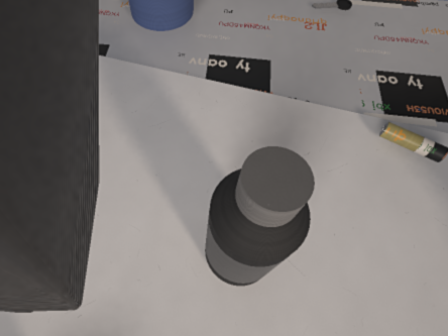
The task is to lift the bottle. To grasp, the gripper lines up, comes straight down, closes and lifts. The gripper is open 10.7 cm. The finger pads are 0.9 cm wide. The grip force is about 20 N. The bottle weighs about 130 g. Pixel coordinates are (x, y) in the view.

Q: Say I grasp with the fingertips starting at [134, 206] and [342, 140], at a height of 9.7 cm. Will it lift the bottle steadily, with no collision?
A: No
